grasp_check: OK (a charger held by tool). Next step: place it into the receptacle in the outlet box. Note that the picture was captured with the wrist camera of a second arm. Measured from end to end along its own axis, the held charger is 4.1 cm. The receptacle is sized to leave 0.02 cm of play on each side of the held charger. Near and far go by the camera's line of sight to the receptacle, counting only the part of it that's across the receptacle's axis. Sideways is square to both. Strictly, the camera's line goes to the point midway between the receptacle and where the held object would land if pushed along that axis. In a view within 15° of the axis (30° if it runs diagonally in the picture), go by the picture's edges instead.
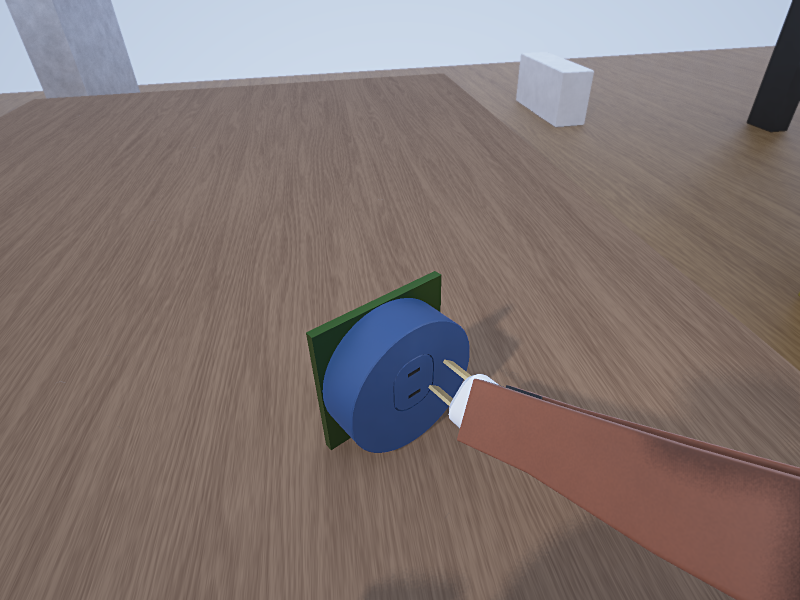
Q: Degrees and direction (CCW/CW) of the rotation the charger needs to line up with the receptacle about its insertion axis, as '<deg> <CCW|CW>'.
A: 39 CCW
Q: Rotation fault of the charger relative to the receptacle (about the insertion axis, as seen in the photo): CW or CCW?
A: CW
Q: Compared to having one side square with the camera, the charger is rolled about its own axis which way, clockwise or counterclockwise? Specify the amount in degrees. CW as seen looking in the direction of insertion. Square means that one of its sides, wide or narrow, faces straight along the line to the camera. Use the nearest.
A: 16° counterclockwise
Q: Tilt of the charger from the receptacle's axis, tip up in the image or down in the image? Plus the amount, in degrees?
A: 1° up
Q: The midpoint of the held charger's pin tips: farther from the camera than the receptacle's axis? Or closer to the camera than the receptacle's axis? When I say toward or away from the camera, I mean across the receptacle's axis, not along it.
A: Farther
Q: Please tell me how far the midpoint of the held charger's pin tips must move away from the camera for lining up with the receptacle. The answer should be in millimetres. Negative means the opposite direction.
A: -4
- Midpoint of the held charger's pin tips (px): x=440, y=373
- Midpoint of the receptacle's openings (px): x=414, y=383
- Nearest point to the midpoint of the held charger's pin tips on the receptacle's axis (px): x=421, y=389
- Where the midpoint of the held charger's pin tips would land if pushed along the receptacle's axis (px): x=432, y=368
